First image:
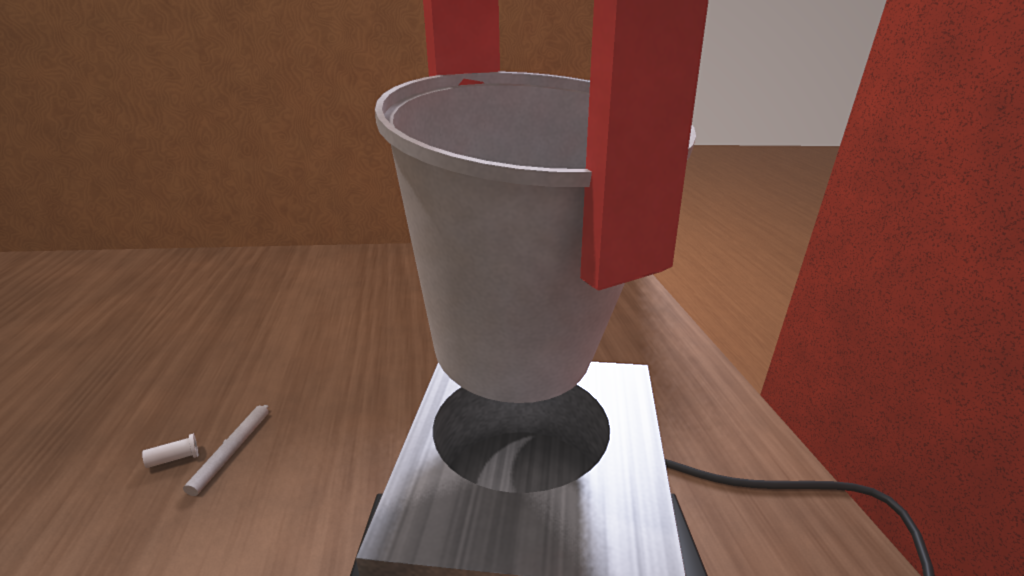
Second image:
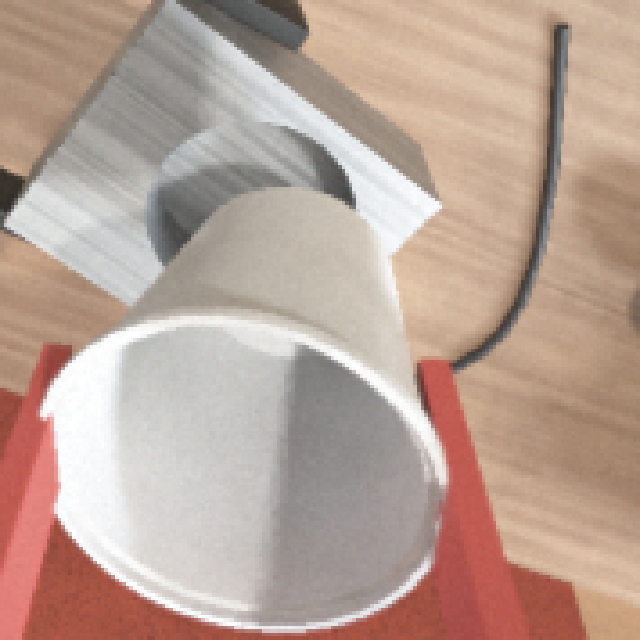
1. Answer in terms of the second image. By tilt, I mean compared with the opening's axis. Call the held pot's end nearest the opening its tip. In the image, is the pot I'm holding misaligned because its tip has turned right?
Yes

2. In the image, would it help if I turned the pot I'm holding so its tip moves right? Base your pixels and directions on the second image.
No

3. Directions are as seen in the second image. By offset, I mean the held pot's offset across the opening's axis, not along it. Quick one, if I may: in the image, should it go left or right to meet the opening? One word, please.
left

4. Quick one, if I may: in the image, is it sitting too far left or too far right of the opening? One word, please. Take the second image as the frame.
right

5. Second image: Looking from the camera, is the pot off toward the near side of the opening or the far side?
Far side

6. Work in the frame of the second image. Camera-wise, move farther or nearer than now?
Nearer

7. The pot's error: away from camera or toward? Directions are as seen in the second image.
Away from the camera.
